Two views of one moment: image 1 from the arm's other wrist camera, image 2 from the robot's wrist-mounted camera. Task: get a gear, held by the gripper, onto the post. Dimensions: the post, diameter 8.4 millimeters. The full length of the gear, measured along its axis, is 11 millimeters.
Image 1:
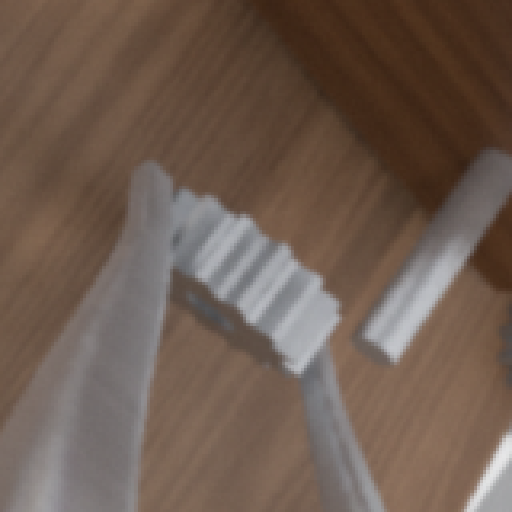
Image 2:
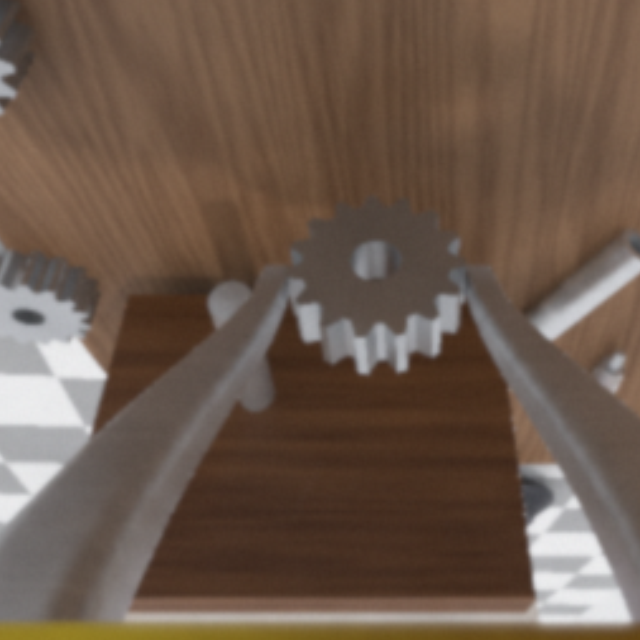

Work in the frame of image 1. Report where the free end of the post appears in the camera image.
[371, 351]

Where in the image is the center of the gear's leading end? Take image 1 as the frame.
[252, 256]

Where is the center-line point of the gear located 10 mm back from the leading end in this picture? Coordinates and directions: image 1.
[213, 307]

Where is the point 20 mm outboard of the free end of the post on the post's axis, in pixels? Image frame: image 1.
[304, 447]

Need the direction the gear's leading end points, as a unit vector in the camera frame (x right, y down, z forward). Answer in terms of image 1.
[0.61, -0.77, 0.16]

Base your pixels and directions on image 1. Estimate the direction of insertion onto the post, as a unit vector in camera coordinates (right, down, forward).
[0.61, -0.75, 0.26]

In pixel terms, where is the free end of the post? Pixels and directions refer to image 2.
[230, 299]

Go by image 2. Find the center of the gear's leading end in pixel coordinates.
[378, 296]

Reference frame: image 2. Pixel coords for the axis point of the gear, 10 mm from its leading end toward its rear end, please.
[376, 263]

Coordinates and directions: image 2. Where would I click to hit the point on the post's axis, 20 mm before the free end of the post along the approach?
[212, 239]

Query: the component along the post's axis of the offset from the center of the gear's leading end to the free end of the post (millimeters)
4.5 mm

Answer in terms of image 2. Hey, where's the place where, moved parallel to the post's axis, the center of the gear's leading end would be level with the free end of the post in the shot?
[378, 309]

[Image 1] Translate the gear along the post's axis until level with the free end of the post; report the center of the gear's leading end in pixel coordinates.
[269, 234]

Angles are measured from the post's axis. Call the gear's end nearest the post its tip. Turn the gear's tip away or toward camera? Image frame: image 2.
away

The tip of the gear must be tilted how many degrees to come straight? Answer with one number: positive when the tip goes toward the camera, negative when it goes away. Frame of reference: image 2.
-5°

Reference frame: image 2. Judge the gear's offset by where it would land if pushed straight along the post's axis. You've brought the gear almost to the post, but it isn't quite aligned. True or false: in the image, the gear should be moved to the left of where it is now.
True

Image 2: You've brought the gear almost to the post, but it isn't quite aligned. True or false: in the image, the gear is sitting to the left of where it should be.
False

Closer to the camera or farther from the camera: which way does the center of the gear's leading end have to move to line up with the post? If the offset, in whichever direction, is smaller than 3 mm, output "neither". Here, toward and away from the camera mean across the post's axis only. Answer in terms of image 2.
Farther

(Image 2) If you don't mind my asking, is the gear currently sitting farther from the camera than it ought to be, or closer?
closer

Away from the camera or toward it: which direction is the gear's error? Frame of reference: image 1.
Toward the camera.

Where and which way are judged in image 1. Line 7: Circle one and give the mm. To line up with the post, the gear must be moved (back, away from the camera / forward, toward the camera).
Back, away from the camera, 16.9 mm
